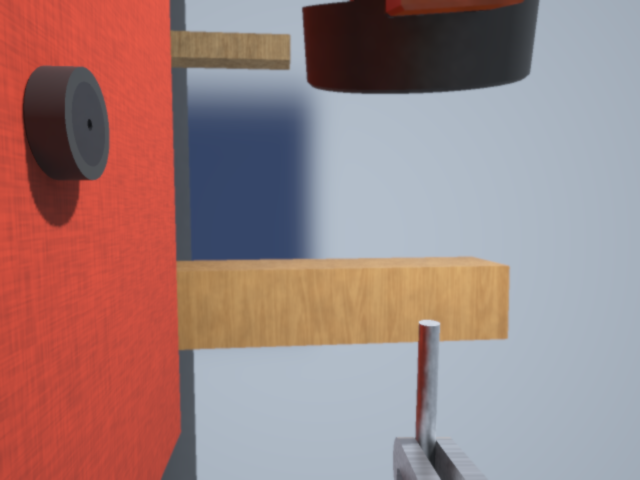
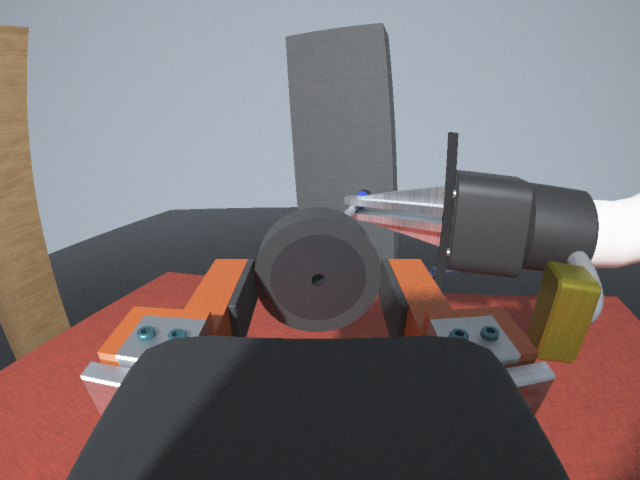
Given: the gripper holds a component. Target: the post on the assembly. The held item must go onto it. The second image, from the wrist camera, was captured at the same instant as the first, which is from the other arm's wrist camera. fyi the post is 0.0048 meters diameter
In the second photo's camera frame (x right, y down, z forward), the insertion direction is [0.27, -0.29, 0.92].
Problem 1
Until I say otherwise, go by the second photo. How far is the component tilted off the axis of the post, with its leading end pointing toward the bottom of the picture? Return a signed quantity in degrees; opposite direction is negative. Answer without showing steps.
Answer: -4

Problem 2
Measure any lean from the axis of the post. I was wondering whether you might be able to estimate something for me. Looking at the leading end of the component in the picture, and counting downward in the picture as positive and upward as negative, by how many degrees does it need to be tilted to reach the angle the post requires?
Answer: +4°

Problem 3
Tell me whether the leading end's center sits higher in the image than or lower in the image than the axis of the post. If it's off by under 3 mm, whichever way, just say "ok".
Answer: Lower

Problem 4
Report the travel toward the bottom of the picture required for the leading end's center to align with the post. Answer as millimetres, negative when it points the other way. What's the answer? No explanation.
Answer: -5.3

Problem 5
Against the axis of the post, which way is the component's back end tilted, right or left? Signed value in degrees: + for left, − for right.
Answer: -18
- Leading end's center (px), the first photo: [413, 78]
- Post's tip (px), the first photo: [429, 323]
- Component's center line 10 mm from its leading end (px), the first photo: [415, 28]
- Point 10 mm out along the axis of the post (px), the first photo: [430, 280]
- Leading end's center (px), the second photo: [316, 262]
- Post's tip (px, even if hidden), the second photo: [343, 219]
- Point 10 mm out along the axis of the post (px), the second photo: [339, 223]
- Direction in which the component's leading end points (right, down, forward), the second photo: [-0.05, -0.37, 0.93]
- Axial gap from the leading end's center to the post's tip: 55.0 mm
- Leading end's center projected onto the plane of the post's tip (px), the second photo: [343, 228]
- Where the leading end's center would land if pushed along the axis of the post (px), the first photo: [406, 323]
